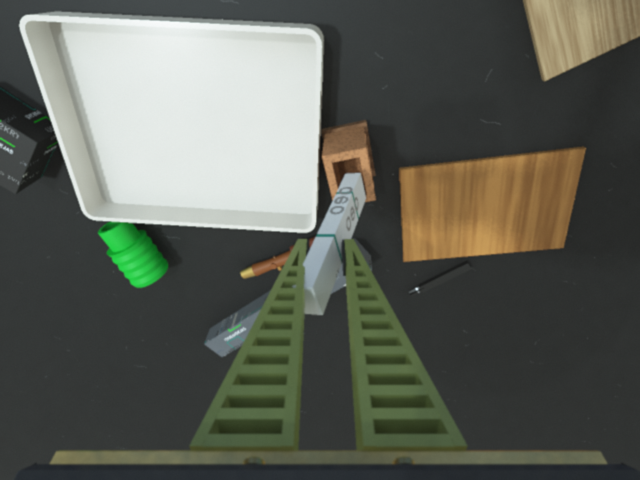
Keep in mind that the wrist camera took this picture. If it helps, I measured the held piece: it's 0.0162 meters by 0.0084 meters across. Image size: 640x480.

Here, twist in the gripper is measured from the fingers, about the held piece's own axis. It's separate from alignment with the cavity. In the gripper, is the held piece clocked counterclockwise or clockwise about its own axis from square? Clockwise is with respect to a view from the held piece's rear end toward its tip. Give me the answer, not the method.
Counterclockwise

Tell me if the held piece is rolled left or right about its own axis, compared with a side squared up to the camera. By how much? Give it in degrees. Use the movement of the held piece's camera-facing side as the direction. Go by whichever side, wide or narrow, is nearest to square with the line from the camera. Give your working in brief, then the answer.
Across its tip, its midline runs from (349, 185) to (362, 185)
Square to the camera, that would run from (350, 183) to (362, 188)
So it's rolled about 30° left
=> 30 deg left

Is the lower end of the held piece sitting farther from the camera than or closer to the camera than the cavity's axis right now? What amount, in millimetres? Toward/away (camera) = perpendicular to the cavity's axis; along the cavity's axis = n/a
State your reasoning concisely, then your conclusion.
Tip at (356, 185), cavity at (349, 179)
Gap along the axis ≈ 3.3 mm
Pushed straight in, it lands at (356, 182)
Its miss has a component of 4.0 px farther from the camera
Scale that way ≈ 1.67 px/mm
Offset = 4.0 / 1.67 = 2.4 mm
=> 2.4 mm farther

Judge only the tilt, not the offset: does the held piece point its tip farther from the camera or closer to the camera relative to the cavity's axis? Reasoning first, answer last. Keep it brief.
Tip at (356, 185)
50 mm back along its center line: (330, 246)
If it were straight, that would be at (358, 236)
The difference has a component of 12.2 px farther from the camera
At about 1.86 px/mm, that's 12.2 / 1.86 = 6.6 mm
Its rear end leans asin(6.6 / 50) = 8° that way, so its tip points closer to the camera
=> Closer

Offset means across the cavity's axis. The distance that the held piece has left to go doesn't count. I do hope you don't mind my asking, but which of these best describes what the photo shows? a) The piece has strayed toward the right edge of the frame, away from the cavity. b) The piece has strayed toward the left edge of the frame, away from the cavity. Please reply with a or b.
a

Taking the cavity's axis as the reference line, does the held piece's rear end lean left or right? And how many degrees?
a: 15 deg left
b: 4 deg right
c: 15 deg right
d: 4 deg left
a

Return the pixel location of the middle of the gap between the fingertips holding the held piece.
(325, 244)

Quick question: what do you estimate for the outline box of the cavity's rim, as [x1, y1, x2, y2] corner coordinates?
[331, 157, 366, 199]

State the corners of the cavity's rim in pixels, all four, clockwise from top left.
(331, 162), (359, 157), (366, 195), (340, 199)

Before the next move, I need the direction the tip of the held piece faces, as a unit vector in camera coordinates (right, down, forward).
[0.29, -0.65, 0.70]

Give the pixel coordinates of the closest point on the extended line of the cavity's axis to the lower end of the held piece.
(349, 181)
